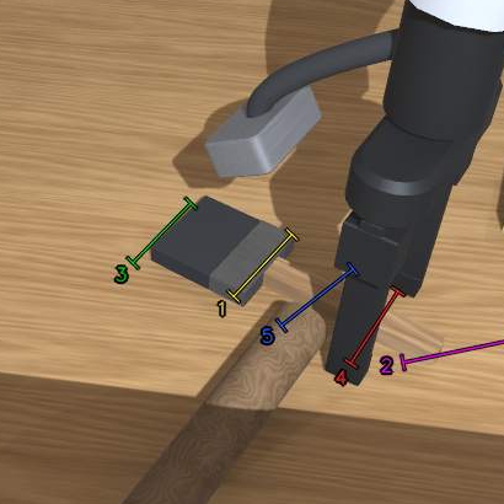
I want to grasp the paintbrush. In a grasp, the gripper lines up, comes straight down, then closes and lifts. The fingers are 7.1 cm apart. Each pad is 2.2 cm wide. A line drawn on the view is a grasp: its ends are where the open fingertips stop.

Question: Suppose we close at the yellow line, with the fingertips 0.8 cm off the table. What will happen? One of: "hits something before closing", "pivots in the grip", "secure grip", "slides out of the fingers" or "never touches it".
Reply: secure grip
